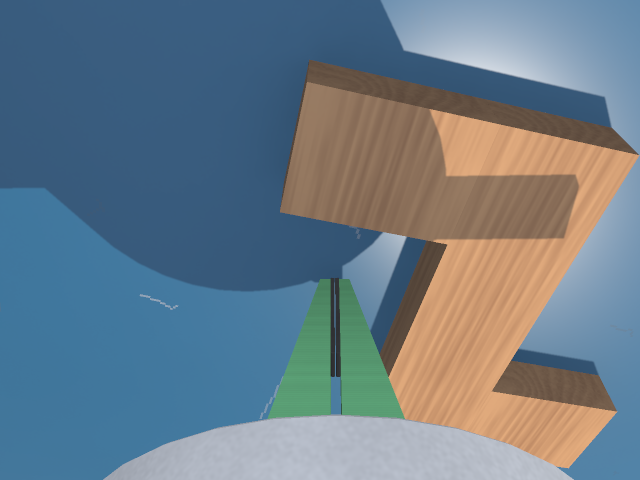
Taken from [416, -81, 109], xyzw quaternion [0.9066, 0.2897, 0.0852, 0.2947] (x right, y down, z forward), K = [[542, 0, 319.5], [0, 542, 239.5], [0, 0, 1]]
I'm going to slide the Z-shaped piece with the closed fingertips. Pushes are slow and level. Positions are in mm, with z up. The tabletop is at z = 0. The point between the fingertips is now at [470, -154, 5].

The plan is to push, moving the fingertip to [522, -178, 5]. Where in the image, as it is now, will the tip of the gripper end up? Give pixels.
[424, 411]

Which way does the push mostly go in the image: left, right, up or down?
down

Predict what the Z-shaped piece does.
It slides, and turns counterclockwise by about 15° (seen from above).

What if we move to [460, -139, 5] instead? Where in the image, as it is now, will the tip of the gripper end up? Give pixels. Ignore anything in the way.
[337, 228]
